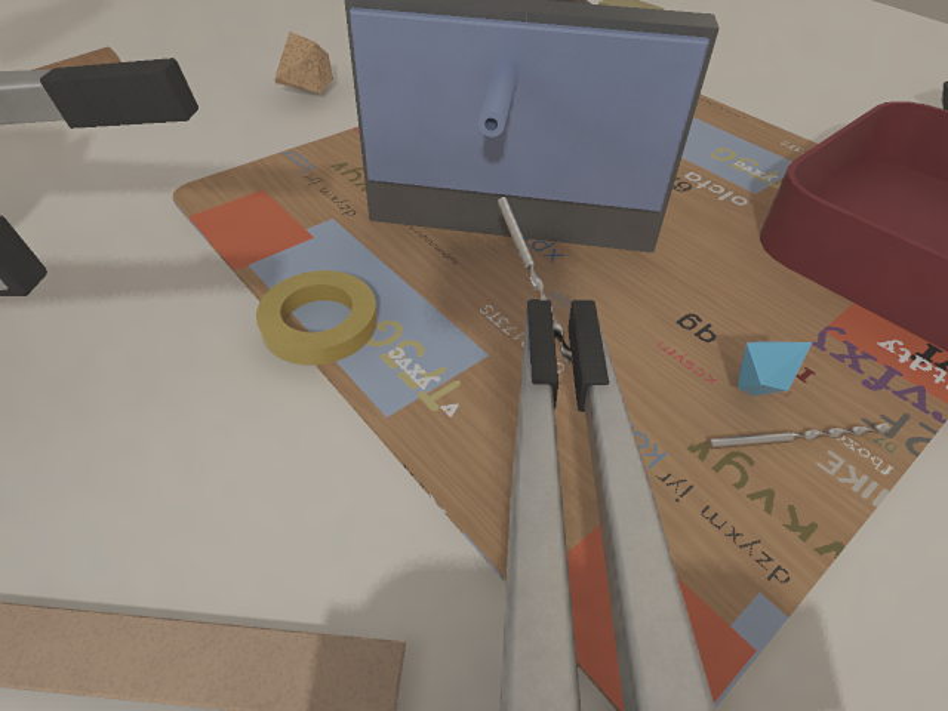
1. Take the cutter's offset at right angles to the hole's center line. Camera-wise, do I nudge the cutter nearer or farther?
nearer

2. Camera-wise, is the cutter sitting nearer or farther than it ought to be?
farther

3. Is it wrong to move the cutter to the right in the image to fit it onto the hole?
Yes

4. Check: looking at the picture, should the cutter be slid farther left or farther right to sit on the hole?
Farther left

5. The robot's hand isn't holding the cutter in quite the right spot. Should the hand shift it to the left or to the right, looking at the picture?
It should shift it to the left.

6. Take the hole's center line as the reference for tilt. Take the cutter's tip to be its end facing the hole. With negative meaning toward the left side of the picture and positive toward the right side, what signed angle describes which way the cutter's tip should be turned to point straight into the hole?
+29°

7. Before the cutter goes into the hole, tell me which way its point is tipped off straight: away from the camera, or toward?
Toward
